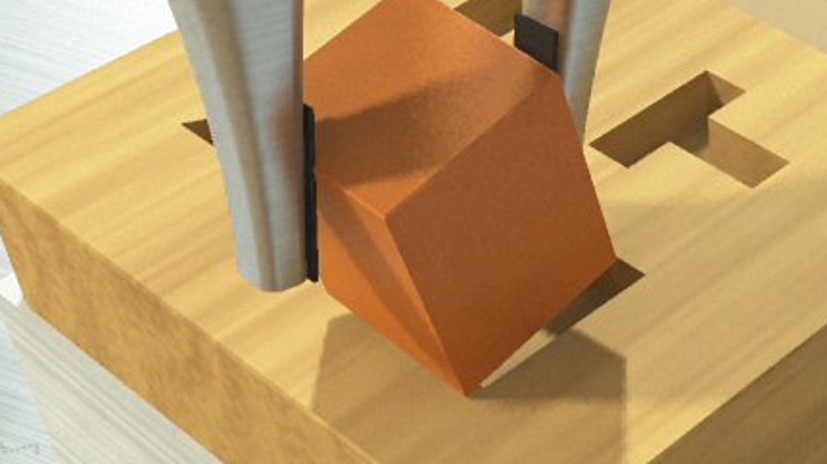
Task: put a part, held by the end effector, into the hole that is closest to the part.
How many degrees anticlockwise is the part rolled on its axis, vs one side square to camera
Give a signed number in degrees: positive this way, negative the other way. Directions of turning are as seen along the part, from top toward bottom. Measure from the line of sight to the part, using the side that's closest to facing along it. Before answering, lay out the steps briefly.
Across its bottom, its midline runs from (396, 346) to (546, 213)
Square to the camera, that would run from (374, 317) to (569, 240)
So it's rolled about 25° anticlockwise
=> 25
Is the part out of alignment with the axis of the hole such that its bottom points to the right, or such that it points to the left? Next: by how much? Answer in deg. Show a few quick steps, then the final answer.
Bottom at (473, 278)
30 mm back along its center line: (411, 130)
If it were straight, that would be at (444, 97)
The difference has a component of 37.1 px to the left
At about 8.37 px/mm, that's 37.1 / 8.37 = 4.4 mm
Its top leans asin(4.4 / 30) = 8° that way, so its bottom points to the right
=> 8° right
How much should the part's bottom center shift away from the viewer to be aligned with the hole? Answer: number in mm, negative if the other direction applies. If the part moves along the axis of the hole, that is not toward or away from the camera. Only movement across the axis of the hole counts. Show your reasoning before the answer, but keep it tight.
Bottom at (473, 278), hole at (494, 281)
Gap along the axis ≈ 3.7 mm
Pushed straight in, it lands at (476, 298)
Its miss has a component of 14.5 px toward the viewer
Scale that way ≈ 4.86 px/mm
Offset = 14.5 / 4.86 = 3.0 mm
=> 3.0
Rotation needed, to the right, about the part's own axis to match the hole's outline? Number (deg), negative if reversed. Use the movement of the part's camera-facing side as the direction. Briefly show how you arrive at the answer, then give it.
Across its bottom, its midline runs from (396, 346) to (546, 213)
Matched to the hole, that would run from (396, 346) to (546, 213)
So it's rolled about 0°
=> 0
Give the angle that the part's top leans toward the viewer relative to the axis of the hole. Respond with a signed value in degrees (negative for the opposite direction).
9
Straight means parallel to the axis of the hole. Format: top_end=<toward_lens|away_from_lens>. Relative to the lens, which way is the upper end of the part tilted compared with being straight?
top_end=toward_lens
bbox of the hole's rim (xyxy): [340, 186, 646, 387]
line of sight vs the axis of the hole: 49°
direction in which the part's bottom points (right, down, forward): [0.08, 0.61, 0.79]
